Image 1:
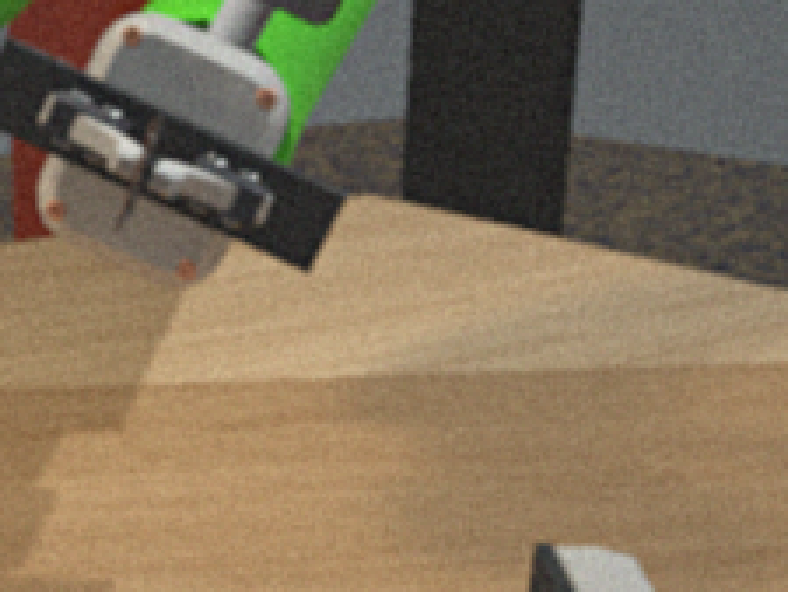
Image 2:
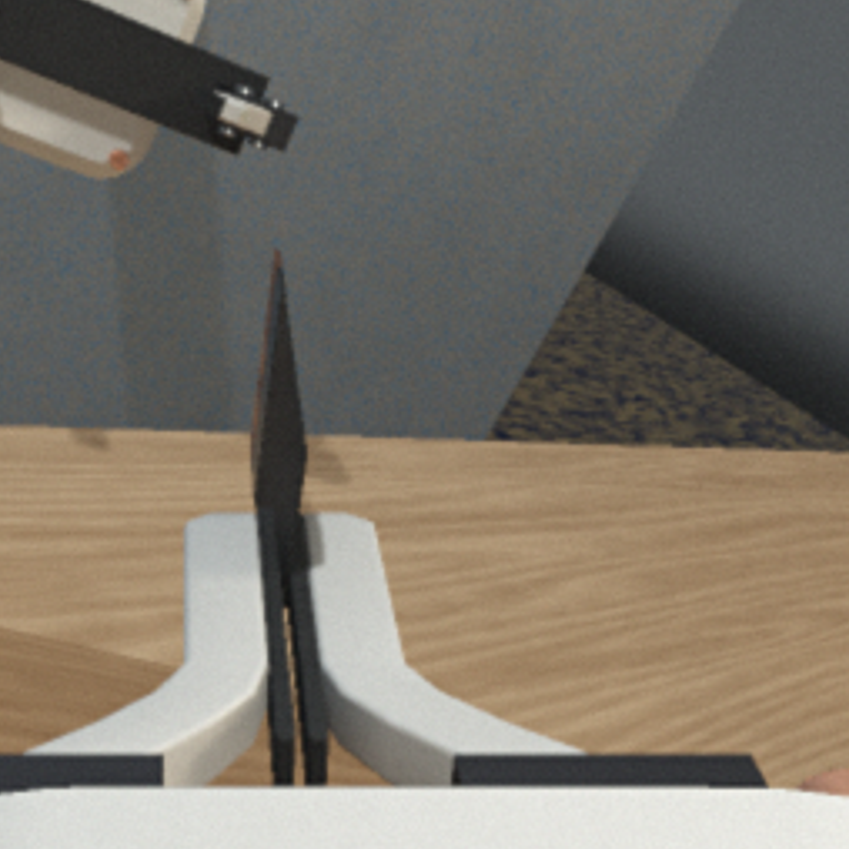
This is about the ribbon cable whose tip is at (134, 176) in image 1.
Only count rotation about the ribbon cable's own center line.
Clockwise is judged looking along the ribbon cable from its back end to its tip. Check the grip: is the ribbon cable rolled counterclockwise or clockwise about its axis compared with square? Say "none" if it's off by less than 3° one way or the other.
clockwise
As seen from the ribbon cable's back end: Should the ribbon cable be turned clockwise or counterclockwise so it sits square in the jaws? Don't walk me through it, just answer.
counterclockwise
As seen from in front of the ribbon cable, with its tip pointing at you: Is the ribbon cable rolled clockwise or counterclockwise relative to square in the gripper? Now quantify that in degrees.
5° counterclockwise
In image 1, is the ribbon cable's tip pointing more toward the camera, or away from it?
toward
